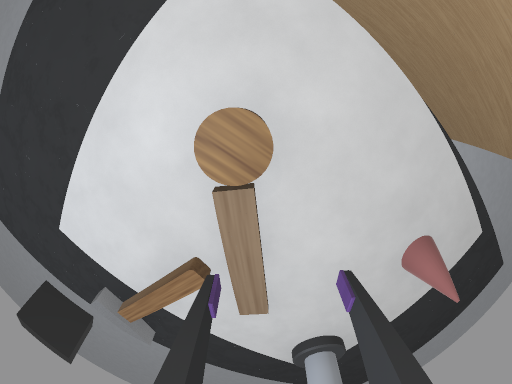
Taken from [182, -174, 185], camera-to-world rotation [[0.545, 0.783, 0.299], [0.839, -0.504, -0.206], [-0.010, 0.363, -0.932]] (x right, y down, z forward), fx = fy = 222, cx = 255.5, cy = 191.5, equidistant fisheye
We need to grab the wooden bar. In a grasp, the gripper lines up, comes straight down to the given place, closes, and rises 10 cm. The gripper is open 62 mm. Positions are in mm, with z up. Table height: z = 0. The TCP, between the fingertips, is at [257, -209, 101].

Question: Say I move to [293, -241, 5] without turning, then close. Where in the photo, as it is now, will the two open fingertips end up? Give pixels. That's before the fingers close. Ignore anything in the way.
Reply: [231, 248] and [293, 247]

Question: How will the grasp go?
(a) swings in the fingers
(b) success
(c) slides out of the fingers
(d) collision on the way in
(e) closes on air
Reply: d

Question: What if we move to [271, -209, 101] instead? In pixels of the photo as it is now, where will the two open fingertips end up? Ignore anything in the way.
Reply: [236, 296] and [345, 290]

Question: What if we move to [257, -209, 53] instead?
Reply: [230, 233] and [318, 231]

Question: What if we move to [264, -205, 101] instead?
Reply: [235, 287] and [348, 281]

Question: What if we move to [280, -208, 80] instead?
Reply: [249, 280] and [342, 275]
